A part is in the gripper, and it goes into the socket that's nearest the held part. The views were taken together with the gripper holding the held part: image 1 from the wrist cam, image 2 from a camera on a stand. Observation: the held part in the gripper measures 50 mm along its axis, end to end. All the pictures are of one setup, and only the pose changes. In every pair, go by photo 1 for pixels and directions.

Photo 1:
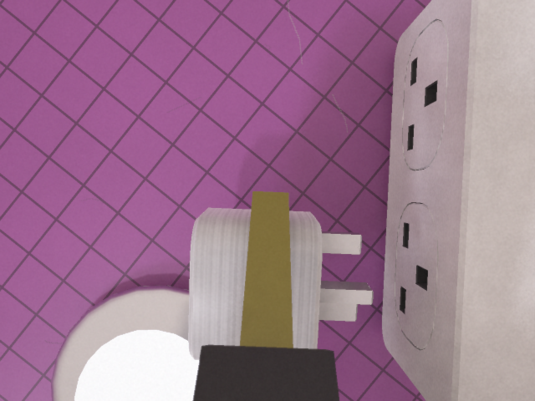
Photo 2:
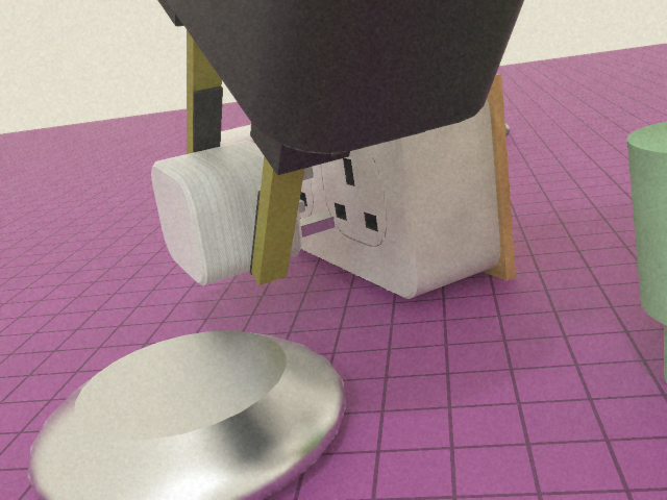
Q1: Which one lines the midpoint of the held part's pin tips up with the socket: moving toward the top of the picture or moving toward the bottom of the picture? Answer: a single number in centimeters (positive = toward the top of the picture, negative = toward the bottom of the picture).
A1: 0.45
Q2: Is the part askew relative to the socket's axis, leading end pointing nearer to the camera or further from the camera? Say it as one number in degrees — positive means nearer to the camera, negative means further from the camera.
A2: 0
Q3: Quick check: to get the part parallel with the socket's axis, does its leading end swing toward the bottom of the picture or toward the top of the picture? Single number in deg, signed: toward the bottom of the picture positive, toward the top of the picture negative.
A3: 0
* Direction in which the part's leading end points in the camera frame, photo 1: [1.00, 0.04, 0.00]

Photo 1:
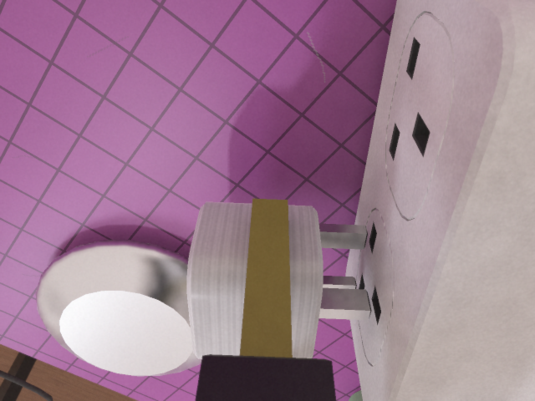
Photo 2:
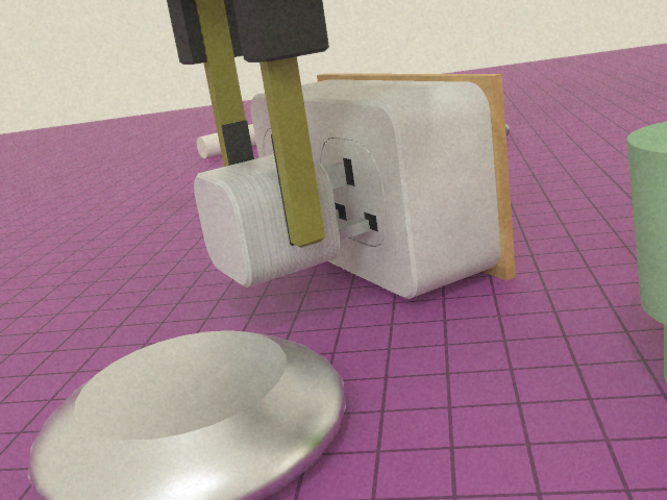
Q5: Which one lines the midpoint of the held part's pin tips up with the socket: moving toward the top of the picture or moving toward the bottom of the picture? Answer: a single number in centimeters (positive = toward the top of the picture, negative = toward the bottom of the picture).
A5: 0.00
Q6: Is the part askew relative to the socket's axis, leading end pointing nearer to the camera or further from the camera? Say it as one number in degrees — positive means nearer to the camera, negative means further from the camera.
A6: 0
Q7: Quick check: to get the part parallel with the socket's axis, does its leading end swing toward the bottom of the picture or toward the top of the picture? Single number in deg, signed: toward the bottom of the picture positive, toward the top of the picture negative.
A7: 0
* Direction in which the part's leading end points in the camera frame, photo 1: [1.00, 0.04, 0.00]

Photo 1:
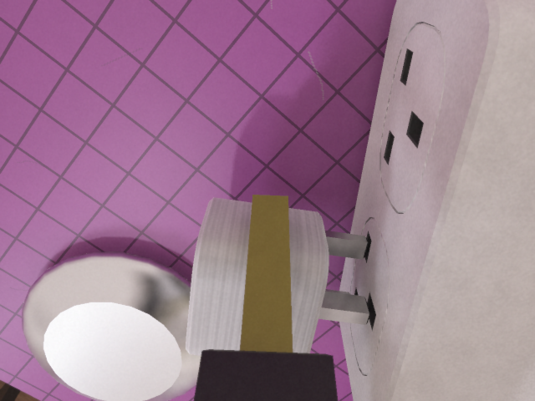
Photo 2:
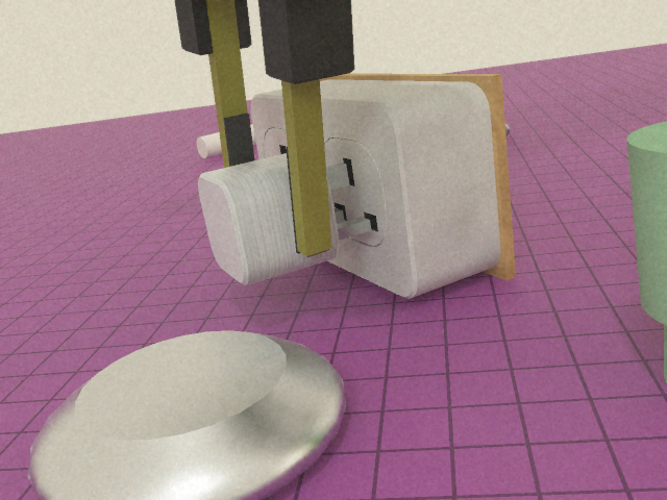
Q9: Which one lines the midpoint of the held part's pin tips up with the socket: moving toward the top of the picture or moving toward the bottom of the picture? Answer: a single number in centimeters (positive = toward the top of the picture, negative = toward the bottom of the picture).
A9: 0.02
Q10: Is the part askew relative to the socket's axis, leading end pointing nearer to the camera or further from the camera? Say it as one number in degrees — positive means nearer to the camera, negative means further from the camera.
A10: -2
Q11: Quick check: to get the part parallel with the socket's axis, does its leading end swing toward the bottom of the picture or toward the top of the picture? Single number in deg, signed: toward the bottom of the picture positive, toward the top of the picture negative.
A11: -3
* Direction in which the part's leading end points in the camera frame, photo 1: [0.99, 0.14, 0.05]

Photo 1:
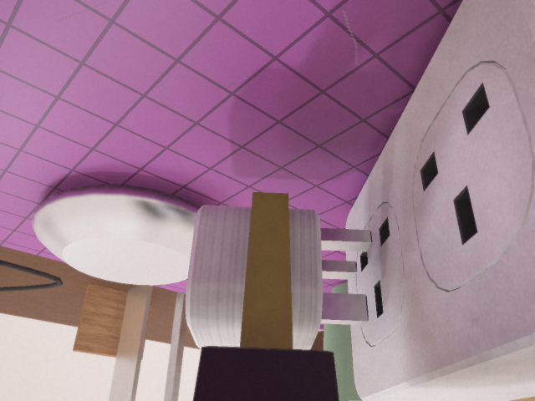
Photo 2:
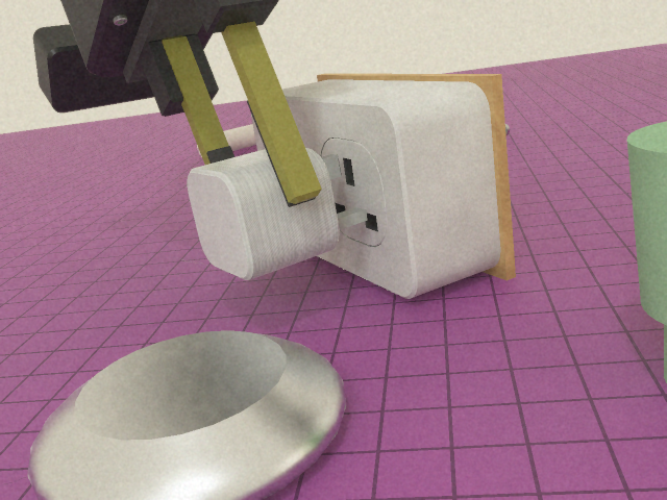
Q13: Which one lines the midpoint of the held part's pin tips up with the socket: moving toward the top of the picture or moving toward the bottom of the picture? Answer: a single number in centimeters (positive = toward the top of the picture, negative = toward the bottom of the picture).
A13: 0.33
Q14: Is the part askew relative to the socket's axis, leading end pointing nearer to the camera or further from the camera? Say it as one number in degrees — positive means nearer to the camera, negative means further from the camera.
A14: 4
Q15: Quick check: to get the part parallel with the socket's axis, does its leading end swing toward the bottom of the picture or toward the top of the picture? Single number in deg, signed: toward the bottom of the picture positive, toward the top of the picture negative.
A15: 1
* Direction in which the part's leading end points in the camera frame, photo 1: [1.00, 0.04, 0.00]

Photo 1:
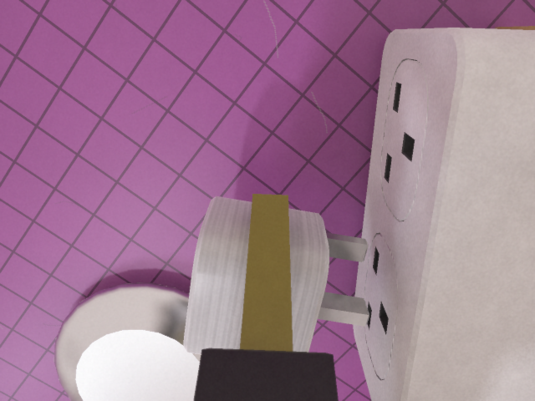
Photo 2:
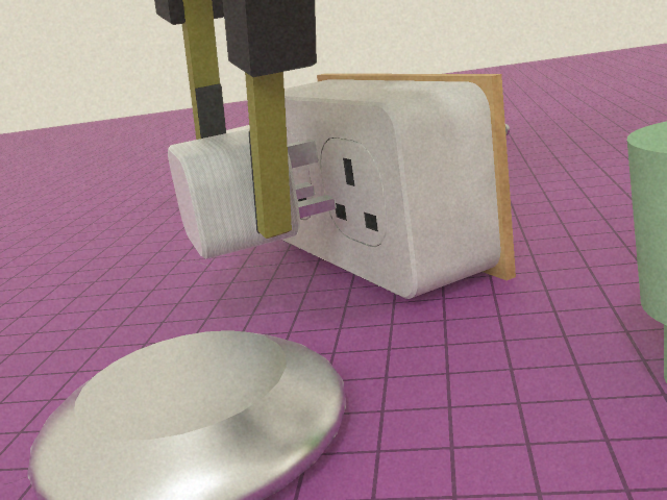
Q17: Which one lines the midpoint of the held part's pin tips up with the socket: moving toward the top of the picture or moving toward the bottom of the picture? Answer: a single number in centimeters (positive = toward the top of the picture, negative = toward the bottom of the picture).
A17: -0.20
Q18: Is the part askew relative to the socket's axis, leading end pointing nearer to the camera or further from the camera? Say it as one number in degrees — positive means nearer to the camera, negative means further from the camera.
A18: -4
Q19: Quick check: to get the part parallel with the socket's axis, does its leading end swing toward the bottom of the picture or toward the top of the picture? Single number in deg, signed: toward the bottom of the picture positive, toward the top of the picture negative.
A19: -7
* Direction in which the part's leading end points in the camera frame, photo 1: [0.98, 0.17, 0.04]

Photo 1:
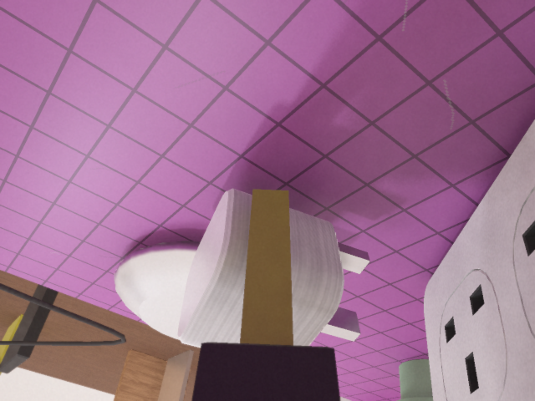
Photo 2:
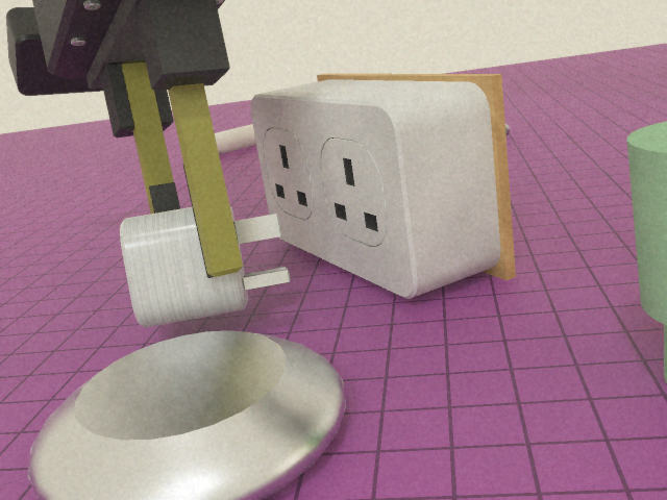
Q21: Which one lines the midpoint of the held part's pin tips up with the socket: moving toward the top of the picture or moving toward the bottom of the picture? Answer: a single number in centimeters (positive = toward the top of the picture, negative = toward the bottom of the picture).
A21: -0.74
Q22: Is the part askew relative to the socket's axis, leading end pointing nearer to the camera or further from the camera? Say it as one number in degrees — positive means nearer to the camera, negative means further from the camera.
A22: -20
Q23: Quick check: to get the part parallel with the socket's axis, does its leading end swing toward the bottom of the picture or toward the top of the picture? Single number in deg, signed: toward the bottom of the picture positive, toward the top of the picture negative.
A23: -8
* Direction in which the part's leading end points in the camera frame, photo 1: [0.92, 0.32, 0.25]
